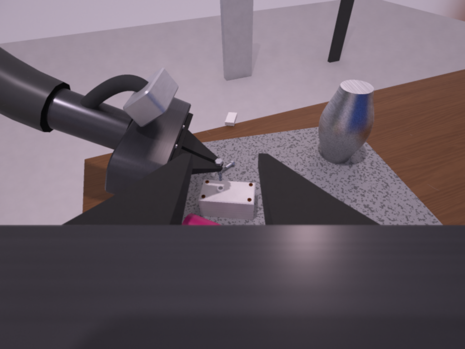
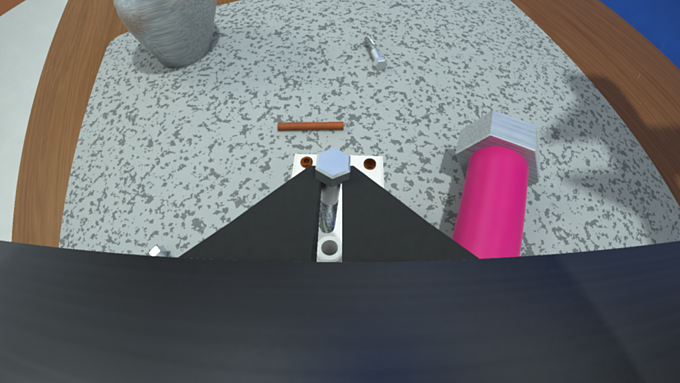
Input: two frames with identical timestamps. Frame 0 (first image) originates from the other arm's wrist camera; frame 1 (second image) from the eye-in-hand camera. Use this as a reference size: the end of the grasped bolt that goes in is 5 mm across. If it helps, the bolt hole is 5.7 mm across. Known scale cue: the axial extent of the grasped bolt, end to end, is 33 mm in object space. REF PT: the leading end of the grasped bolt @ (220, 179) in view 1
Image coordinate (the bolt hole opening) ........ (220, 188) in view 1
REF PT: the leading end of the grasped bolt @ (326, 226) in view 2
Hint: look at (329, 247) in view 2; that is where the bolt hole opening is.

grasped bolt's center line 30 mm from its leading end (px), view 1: (218, 162)
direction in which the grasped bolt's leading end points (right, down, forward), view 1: [0.03, 0.66, 0.75]
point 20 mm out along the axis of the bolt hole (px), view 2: (327, 220)
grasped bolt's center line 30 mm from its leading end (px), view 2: (332, 167)
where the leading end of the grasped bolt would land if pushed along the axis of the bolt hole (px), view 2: (328, 245)
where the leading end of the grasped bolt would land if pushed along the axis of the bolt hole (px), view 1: (221, 187)
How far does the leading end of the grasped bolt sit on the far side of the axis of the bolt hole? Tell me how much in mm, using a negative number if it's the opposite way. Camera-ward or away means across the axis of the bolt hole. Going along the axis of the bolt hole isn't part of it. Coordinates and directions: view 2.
0.9
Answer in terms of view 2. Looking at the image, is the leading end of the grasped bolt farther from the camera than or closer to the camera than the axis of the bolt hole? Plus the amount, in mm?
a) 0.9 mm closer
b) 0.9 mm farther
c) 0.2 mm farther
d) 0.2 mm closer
b
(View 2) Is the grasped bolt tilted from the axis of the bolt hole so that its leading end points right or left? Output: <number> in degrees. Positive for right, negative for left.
-4.6
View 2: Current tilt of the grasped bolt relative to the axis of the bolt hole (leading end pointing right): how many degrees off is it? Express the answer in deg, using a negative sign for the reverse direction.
-4.6
